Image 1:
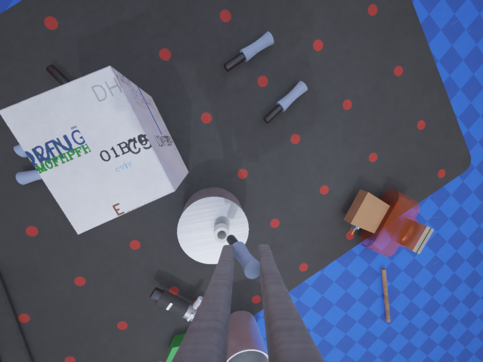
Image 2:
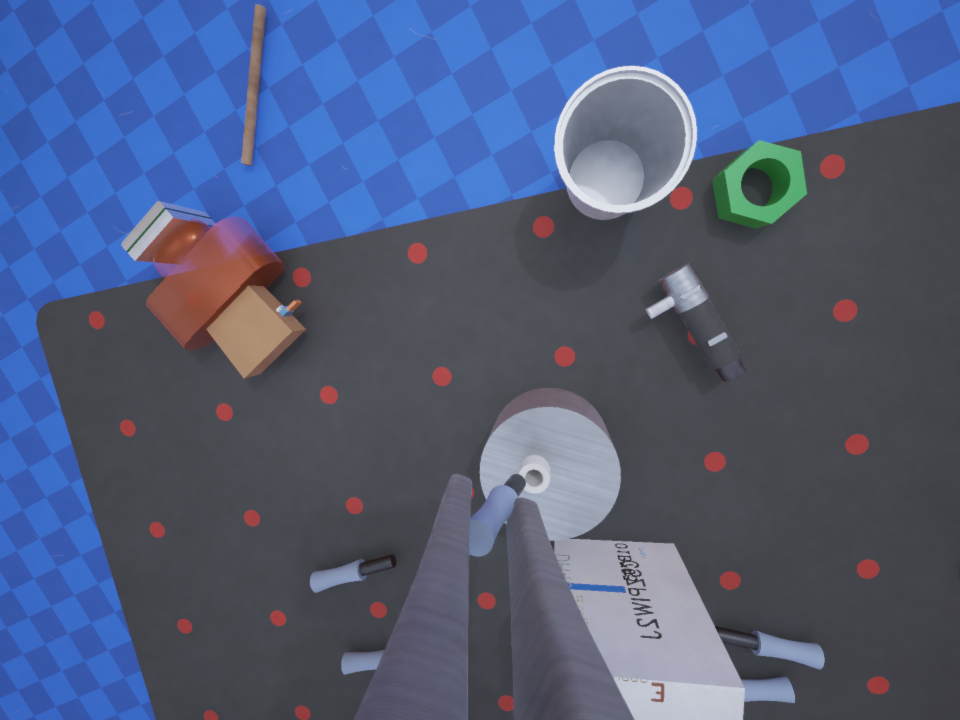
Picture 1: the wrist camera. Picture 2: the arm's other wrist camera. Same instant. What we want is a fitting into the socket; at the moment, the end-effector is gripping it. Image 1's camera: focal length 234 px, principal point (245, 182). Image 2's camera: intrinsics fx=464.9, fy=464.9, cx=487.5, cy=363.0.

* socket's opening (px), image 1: (221, 235)
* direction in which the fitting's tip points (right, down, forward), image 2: [0.31, -0.09, 0.95]
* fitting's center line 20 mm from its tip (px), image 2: (500, 504)

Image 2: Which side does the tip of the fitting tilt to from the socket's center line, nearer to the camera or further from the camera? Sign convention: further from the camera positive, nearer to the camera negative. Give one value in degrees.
+2
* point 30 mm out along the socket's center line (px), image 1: (224, 255)

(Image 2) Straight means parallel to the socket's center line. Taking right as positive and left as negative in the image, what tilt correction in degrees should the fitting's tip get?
-11°

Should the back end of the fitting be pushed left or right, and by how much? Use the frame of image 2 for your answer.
Right, 11°
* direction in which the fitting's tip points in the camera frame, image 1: [-0.33, -0.14, 0.93]
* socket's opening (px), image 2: (533, 478)
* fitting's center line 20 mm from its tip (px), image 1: (239, 251)
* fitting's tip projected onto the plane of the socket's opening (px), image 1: (229, 234)
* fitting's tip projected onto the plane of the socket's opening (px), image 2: (519, 473)
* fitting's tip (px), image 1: (230, 238)
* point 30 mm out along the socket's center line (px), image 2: (530, 519)

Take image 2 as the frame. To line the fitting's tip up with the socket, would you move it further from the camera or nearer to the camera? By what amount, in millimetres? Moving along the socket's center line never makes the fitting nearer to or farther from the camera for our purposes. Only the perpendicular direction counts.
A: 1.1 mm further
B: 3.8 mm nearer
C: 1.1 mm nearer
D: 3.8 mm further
A

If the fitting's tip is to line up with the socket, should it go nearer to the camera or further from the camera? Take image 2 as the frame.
further

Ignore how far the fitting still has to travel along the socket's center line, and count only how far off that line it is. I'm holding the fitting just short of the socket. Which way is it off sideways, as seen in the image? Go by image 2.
Left.

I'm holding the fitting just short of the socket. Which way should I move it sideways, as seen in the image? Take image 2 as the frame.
Right.
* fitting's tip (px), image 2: (517, 482)

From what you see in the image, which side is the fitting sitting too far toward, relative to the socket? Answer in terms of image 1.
The right

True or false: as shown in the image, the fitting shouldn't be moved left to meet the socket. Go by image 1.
False
